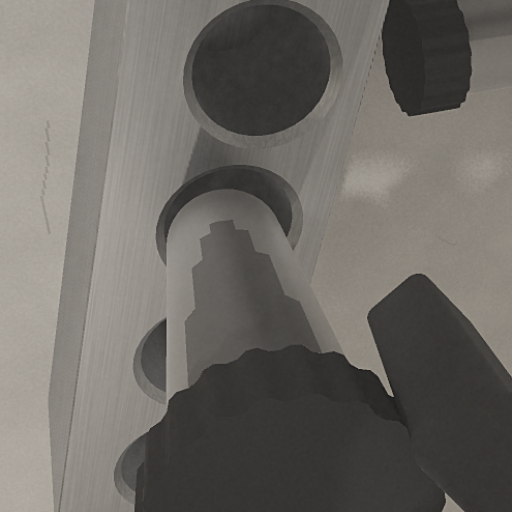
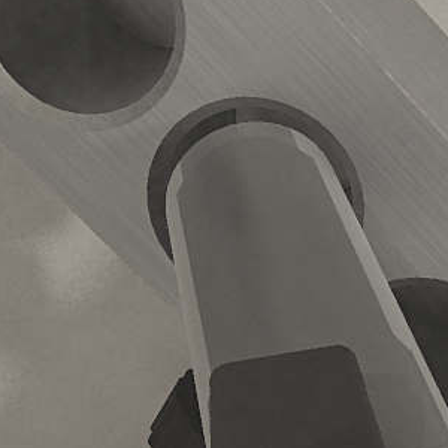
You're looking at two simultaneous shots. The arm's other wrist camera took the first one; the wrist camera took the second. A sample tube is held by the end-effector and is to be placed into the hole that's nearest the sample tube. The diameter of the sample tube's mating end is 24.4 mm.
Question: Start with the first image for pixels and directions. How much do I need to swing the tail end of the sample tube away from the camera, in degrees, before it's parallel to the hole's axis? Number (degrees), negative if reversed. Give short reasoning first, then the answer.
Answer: If it were straight, the sample tube would be seen about 37° from end-on
It's seen about 16° from end-on
Its tail end leans 37 - 16 = 21° towards the camera, so its tip points away from the camera
Final answer: +21

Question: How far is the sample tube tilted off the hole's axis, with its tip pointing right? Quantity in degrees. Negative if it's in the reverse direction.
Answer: +1

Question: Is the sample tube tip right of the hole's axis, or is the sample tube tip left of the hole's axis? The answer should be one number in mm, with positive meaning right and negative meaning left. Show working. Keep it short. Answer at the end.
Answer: Tip at (225, 244), hole at (231, 229)
Gap along the axis ≈ 4.0 mm
Pushed straight in, it lands at (221, 233)
Its miss has a component of 10.6 px left
Scale that way ≈ 4.69 px/mm
Offset = 10.6 / 4.69 = 2.3 mm
Final answer: -2.3

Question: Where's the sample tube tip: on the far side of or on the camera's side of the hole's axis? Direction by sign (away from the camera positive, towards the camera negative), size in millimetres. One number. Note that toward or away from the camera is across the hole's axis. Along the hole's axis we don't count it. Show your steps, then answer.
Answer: The first image: tip at (225, 244), hole at (231, 229)
The second image: tip at (252, 200), hole at (254, 205)
Let g be the gap along the axis, d the offset away from the first image's camera, and s the offset to the right in the first image
s ≈ -2.3 mm
In the first image it looks 2.5 mm out along the axis: 0.59 g + 0.81 d + 0.01 s = 2.5
In the second image it looks -0.6 mm across the axis (right is positive): -0.97 d + 0.24 s = -0.6
Solving: g = 4.2 mm, d = 0.0 mm
Final answer: 0.0

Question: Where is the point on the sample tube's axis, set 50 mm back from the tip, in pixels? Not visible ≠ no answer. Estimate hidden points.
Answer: (245, 330)

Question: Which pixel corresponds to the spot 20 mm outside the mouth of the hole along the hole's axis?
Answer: (252, 285)

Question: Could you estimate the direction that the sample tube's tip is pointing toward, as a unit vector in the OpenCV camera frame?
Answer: [-0.22, -0.22, 0.95]

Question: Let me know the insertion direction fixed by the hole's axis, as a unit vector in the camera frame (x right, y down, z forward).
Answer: [-0.33, -0.52, 0.79]

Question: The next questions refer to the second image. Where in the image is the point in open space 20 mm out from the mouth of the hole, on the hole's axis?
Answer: (220, 255)

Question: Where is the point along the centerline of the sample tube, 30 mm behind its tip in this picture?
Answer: (284, 301)

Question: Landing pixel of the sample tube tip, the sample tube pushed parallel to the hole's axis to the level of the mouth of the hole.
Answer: (258, 191)
